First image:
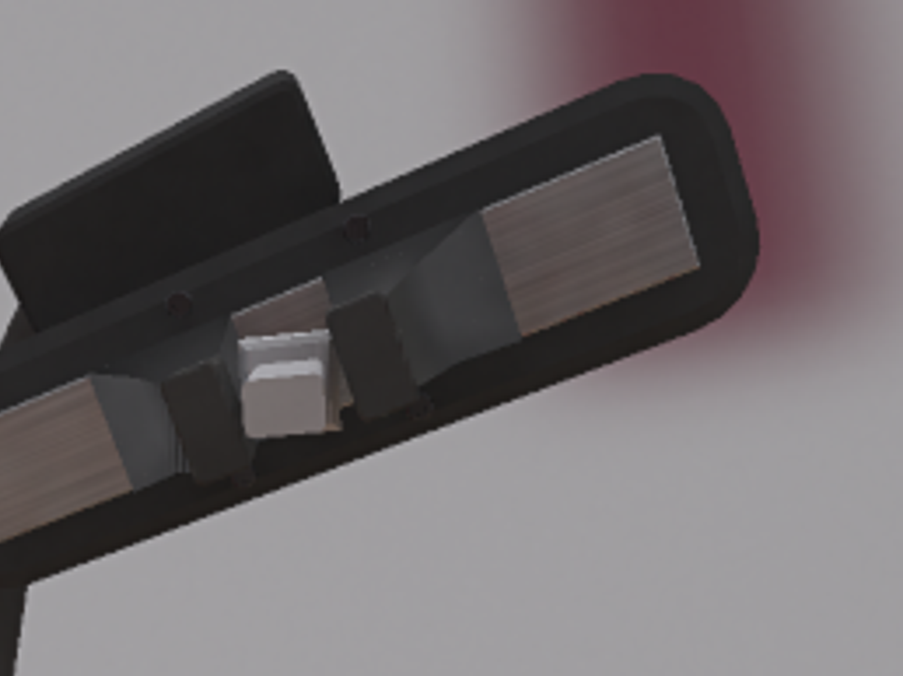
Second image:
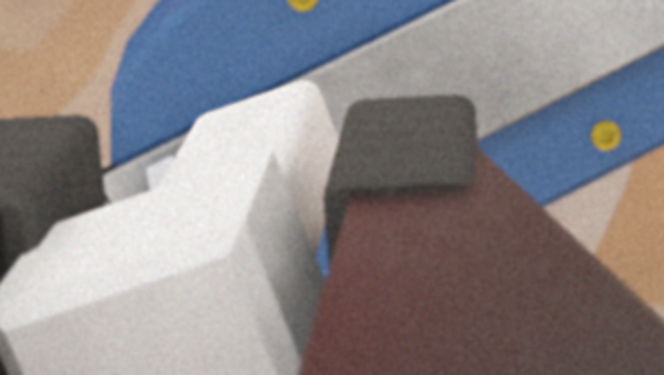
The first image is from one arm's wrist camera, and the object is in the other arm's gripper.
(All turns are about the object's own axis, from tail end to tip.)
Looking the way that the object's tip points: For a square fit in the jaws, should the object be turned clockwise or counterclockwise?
Clockwise

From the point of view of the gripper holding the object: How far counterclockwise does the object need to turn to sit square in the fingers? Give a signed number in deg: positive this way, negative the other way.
-16
